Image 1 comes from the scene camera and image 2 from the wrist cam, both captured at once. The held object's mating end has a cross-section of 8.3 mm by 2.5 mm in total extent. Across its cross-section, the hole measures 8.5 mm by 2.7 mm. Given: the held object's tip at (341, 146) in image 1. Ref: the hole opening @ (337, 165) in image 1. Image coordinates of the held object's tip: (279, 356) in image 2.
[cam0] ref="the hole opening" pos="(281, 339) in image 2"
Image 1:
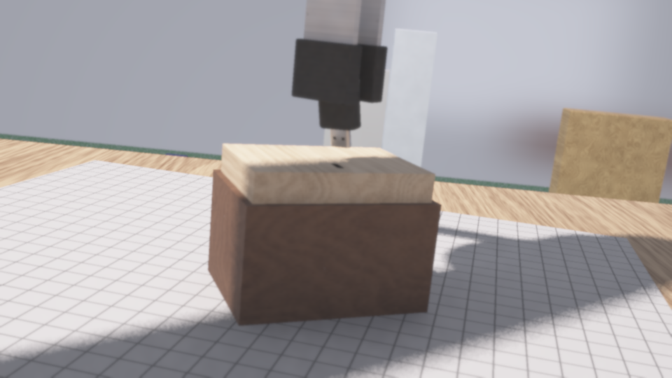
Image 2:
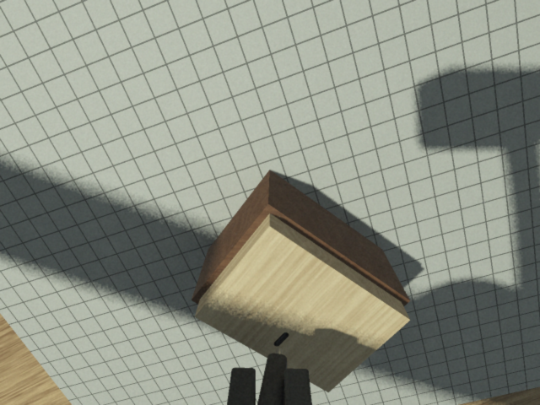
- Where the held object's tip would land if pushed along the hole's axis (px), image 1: (339, 166)

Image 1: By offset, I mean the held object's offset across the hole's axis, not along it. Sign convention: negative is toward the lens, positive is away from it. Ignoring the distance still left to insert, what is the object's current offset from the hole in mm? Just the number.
-1.4

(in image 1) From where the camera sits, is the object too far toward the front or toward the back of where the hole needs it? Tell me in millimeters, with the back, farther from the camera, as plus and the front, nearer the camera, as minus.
-1.4 mm

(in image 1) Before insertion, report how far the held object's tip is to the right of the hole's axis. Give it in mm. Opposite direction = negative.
0.6

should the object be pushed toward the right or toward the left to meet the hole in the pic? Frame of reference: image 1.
toward the left
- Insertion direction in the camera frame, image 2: [0.01, -0.39, 0.92]

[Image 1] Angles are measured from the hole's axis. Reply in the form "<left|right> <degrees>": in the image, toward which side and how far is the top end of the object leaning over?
left 8
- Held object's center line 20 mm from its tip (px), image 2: (272, 398)

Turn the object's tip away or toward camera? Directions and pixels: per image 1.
toward

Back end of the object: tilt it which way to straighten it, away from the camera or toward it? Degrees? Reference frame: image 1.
Away from the camera, 4°
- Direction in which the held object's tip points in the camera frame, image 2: [0.14, -0.30, 0.94]

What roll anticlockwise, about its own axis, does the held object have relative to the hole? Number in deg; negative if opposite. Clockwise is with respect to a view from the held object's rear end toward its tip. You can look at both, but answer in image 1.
36

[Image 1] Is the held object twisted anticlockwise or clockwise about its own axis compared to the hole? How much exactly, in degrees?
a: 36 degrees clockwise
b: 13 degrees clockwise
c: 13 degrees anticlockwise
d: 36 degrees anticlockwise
d
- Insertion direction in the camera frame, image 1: [-0.09, 0.97, 0.23]
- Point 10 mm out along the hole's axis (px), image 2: (281, 358)
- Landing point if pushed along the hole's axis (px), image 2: (279, 341)
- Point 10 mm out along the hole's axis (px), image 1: (340, 138)

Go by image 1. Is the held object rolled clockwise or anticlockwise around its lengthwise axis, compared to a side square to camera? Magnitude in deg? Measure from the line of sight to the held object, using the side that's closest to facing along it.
Clockwise, 33 degrees
